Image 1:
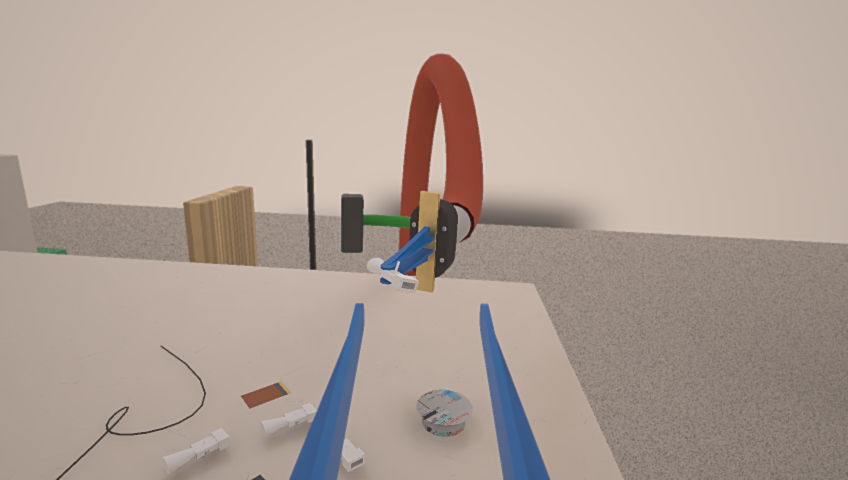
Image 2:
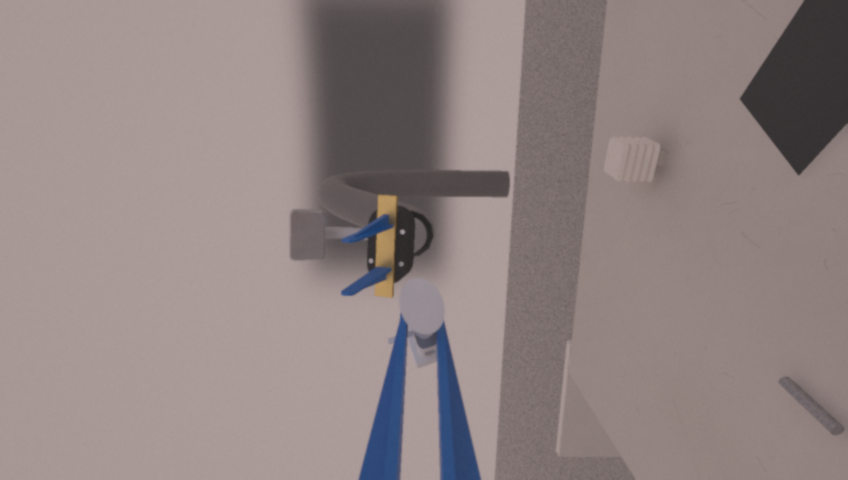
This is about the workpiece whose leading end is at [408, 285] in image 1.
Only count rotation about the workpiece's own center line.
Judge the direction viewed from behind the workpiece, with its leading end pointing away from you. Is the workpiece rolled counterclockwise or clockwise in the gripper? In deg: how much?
19 degrees counterclockwise
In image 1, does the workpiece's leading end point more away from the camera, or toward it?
Toward
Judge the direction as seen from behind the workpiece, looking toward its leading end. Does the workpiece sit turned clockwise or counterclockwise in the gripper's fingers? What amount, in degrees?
19 degrees counterclockwise
